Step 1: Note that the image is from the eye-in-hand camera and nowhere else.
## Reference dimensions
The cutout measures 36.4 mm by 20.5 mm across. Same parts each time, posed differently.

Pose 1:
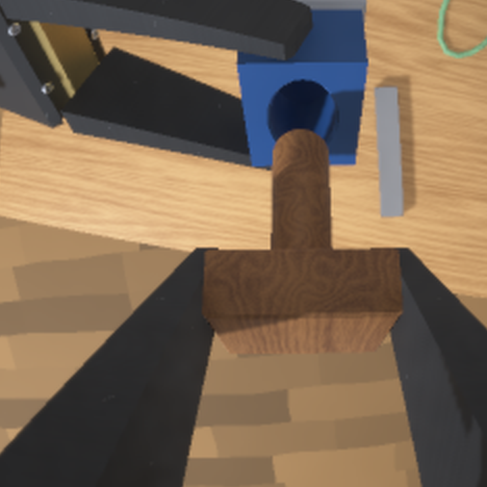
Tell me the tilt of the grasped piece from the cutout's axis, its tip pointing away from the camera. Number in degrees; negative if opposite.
-3
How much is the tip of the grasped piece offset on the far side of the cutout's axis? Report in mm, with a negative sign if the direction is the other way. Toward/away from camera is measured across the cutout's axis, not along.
4
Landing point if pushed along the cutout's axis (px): x=300, y=127

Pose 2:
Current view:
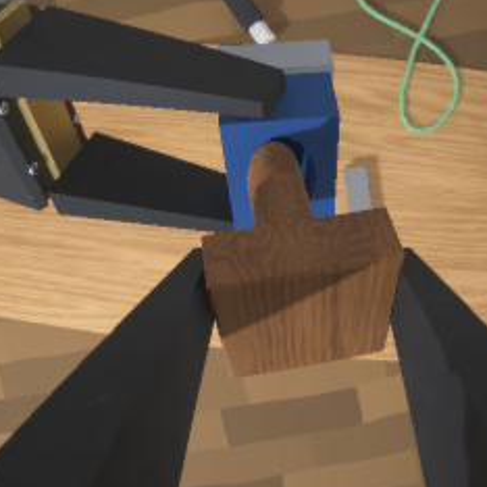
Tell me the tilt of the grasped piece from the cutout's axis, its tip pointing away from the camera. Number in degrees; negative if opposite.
3
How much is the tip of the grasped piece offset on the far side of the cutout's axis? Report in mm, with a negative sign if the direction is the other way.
-3
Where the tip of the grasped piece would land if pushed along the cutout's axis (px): x=273, y=173

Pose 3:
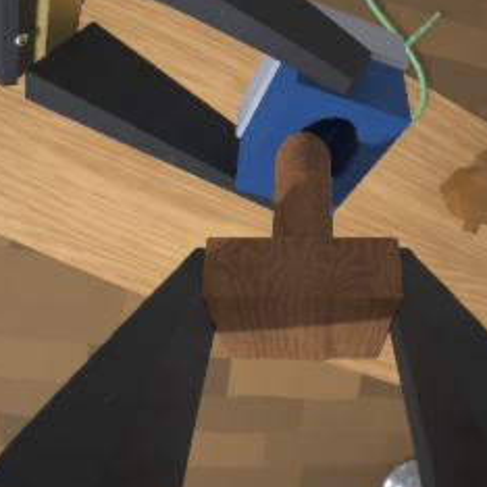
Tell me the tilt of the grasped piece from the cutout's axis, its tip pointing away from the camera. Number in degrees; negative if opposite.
-2
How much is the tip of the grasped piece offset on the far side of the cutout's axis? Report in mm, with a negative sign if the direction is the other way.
3
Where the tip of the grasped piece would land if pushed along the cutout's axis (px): x=303, y=164

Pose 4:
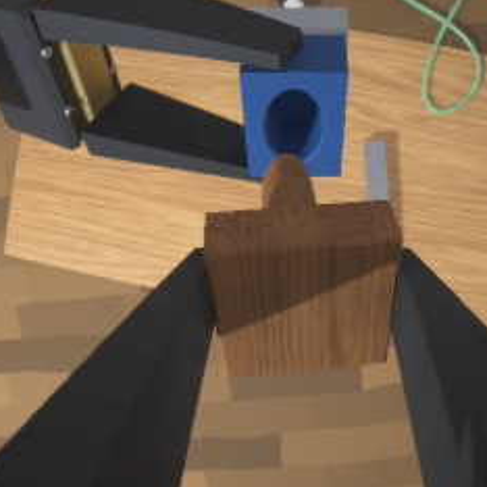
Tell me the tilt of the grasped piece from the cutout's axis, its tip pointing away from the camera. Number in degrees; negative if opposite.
17
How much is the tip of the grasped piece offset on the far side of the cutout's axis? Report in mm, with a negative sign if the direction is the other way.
3
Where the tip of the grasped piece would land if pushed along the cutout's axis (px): x=288, y=135

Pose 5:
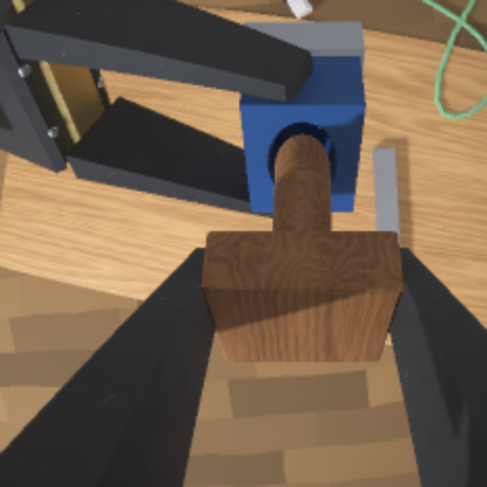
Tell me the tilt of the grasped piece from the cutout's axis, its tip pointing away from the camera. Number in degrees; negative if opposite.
0
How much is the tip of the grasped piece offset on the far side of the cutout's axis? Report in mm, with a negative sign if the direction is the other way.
0
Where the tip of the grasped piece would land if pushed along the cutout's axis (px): x=302, y=164

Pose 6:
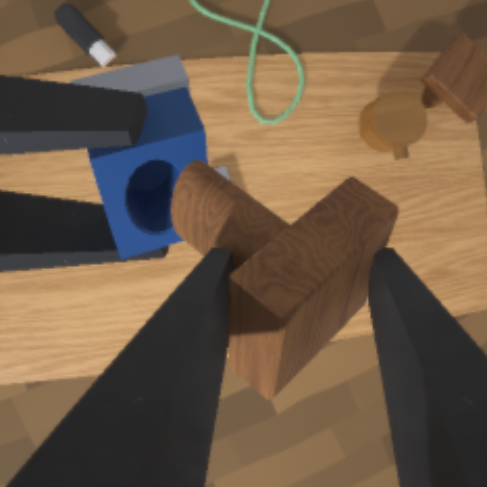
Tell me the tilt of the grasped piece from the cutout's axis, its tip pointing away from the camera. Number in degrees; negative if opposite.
-3
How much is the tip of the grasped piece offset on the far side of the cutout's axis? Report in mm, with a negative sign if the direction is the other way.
-10
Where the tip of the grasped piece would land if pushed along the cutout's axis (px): x=181, y=171

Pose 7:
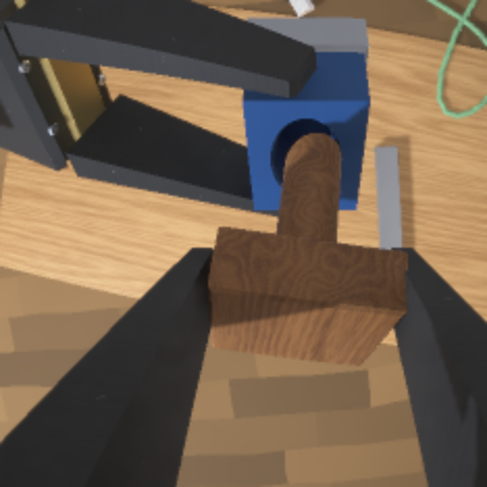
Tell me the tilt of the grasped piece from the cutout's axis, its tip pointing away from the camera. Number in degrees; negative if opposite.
-4
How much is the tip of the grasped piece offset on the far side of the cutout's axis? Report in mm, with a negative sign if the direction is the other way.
-1
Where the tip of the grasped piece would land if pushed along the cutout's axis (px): x=312, y=160
